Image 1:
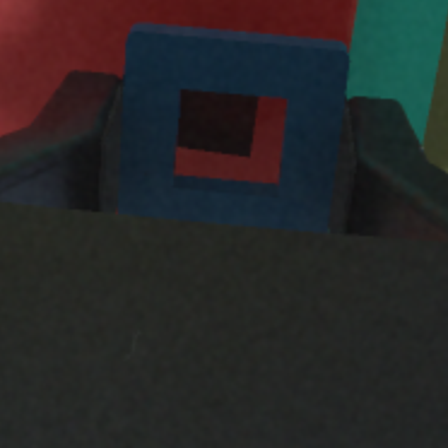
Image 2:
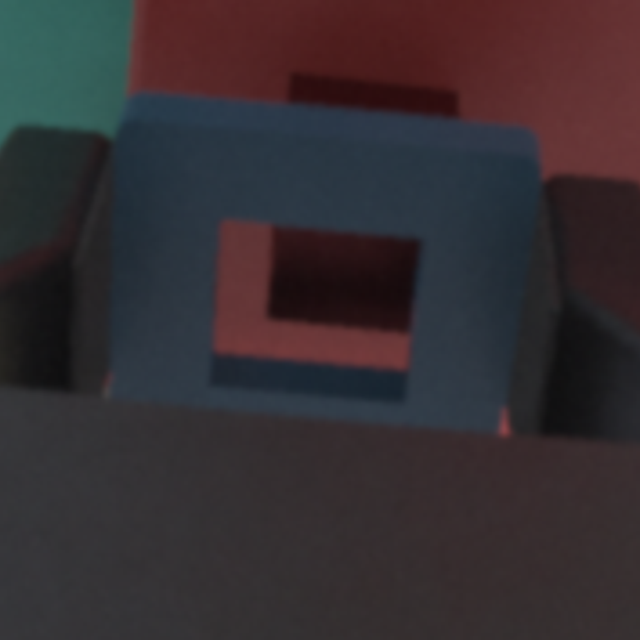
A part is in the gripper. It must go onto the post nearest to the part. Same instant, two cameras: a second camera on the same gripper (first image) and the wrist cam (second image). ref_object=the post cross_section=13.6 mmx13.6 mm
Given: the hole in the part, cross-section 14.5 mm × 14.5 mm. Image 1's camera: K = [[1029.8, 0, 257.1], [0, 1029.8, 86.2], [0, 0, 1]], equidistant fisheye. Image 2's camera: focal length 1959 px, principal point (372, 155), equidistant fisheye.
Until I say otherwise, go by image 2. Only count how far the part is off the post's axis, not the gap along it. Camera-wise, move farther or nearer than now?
Farther
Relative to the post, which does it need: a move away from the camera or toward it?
away
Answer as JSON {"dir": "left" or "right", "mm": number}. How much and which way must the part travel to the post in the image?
{"dir": "right", "mm": 3}
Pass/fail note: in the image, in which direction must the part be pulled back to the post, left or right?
Right
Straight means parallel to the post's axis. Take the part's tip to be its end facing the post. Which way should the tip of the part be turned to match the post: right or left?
Left
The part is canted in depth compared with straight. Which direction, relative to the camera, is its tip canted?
Away from the camera
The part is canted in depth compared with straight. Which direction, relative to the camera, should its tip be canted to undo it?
Toward the camera
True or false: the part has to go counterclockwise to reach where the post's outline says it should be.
False.
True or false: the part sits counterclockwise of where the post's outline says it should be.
True.
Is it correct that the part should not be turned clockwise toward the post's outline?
No
